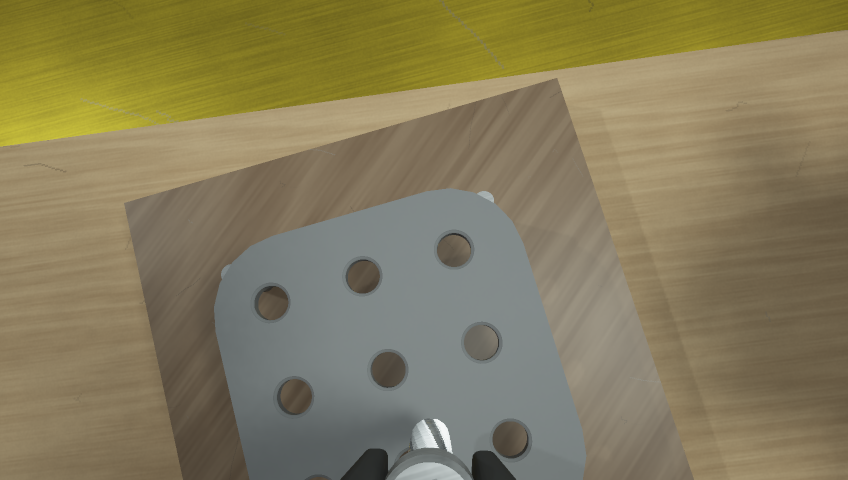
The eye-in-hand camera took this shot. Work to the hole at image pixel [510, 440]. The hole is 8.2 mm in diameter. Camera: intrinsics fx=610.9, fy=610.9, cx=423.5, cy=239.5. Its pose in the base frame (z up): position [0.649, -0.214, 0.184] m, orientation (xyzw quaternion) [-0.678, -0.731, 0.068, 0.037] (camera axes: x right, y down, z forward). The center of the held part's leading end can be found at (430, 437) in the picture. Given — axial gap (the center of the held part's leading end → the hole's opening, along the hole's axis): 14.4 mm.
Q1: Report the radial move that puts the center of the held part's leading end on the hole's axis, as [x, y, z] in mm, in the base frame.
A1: [1.5, 18.1, 0.0]
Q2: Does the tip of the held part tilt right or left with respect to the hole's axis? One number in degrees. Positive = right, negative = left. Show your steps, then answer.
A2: Tip at (430, 437)
30 mm back along its center line: (429, 469)
If it were straight, that would be at (424, 469)
The difference has a component of 4.9 px right
At about 6.36 px/mm, that's 4.9 / 6.36 = 0.8 mm
Its rear end leans asin(0.8 / 30) = 2° that way, so its tip points left
=> -2
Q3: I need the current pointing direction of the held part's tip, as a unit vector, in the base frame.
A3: [0.01, -0.03, -1.00]
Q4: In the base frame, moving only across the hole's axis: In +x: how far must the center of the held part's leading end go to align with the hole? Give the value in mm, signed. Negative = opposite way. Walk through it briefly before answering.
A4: Move right ≈ 17.9 mm, along [-0.08, 1.00, 0.00]
Move down in the image ≈ 2.9 mm, along [1.00, 0.08, 0.00]
x: 17.9 × -0.08 + 2.9 × 1.0 = 1.5 mm
=> 1.5
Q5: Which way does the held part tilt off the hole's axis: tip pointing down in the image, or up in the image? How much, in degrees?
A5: 0 deg
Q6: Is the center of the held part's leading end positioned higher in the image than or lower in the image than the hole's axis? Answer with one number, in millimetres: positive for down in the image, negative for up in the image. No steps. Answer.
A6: -2.9
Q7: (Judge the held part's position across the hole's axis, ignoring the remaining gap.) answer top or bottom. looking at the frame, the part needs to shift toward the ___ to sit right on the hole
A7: bottom
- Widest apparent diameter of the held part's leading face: 39 px
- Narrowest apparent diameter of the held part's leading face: 37 px
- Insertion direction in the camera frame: [0.04, 0.15, 0.99]
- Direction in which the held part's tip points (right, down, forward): [0.01, 0.15, 0.99]
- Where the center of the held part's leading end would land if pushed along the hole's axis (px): (432, 426)
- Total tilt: 1 deg
